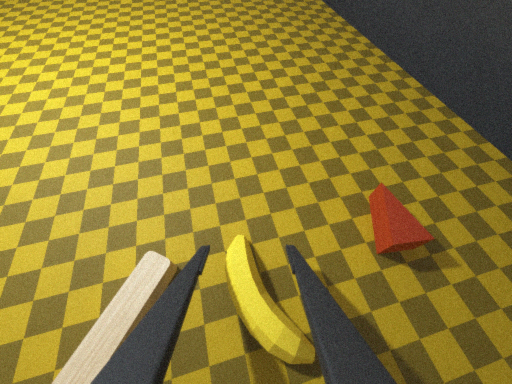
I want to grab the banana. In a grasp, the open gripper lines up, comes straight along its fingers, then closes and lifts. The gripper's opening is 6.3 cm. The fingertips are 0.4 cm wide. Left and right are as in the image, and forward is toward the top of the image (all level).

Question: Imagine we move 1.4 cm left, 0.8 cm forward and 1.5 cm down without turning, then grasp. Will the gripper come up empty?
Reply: Yes
